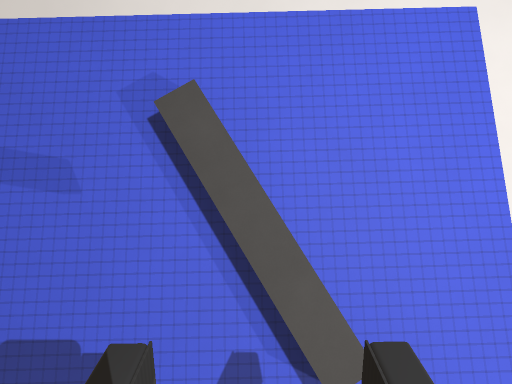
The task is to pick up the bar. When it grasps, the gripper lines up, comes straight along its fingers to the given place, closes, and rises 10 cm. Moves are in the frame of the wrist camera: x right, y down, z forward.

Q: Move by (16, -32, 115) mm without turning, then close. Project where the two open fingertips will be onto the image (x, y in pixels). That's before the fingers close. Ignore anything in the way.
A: (233, 225) and (332, 224)

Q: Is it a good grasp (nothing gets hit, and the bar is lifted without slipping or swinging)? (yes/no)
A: no
